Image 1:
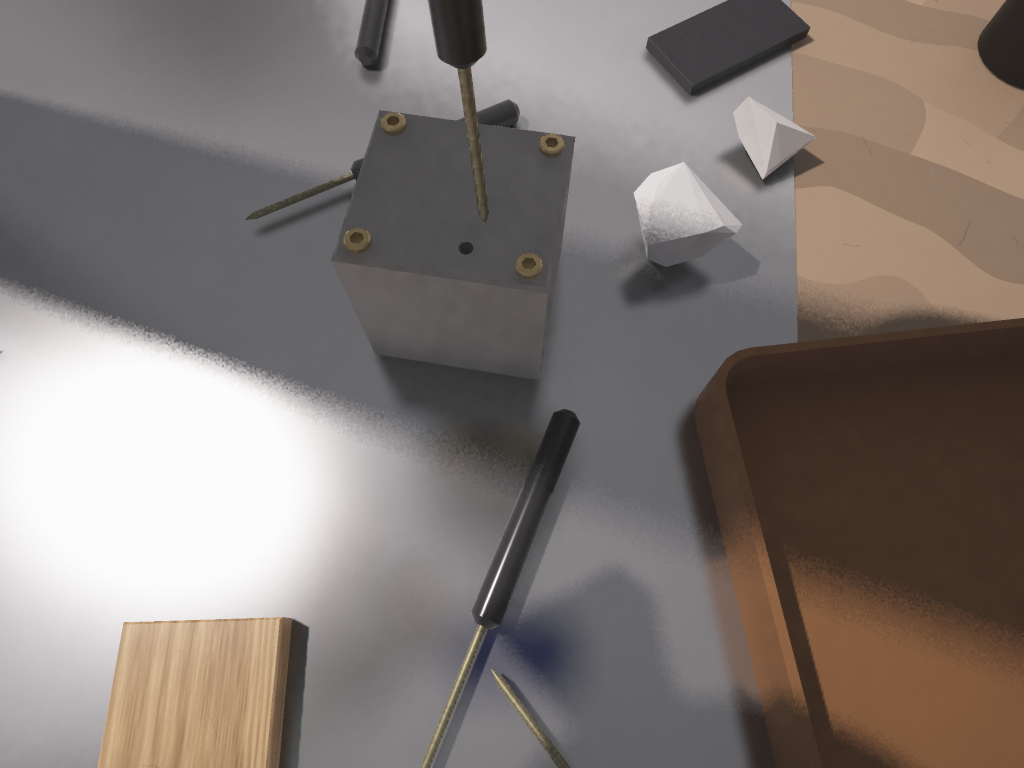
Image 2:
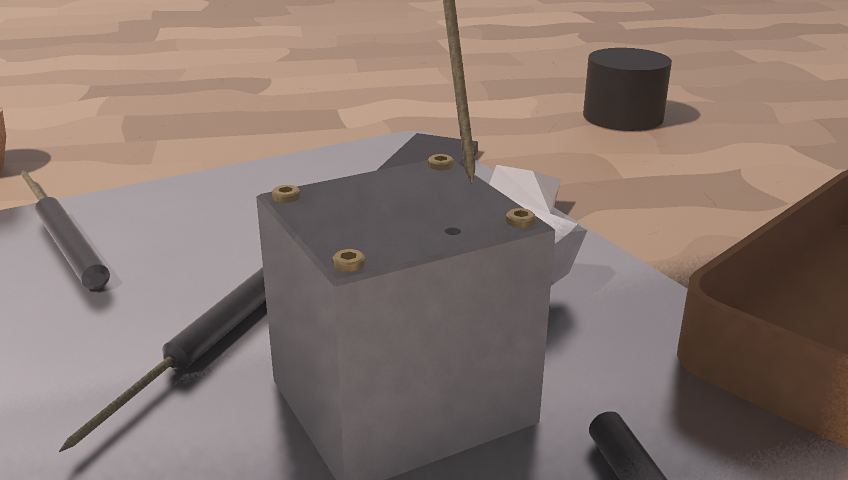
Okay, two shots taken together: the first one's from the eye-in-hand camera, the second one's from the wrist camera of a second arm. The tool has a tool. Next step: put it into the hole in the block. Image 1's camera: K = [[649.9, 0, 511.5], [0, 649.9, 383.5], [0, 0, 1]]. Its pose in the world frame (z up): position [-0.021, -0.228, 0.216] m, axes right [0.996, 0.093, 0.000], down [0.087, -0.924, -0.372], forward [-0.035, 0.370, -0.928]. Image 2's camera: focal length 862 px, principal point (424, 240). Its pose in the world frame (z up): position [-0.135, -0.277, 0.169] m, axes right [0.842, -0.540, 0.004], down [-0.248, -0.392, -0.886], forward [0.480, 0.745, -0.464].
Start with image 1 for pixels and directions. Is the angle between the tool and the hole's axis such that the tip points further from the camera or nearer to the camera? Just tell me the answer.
Nearer
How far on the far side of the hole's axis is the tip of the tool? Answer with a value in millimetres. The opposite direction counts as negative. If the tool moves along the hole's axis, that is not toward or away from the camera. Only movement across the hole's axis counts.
-1
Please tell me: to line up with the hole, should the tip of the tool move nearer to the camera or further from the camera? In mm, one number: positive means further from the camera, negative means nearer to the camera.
1
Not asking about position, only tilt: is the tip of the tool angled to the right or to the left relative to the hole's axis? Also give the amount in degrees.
Right, 2.7°
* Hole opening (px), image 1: (465, 248)
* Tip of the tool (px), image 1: (485, 223)
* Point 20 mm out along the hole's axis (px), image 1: (459, 193)
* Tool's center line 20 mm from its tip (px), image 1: (475, 150)
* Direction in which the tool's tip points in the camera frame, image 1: [0.06, 0.51, 0.86]
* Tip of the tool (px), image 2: (472, 183)
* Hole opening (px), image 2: (452, 231)
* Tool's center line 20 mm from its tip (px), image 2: (460, 91)
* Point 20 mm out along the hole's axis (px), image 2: (454, 143)
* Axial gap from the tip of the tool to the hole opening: 10 mm
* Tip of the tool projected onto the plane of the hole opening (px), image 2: (470, 225)
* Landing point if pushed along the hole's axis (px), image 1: (486, 248)
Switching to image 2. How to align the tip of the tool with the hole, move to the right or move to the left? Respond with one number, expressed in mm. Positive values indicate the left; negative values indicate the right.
4
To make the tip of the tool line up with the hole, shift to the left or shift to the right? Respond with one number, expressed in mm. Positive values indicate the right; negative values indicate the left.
-4
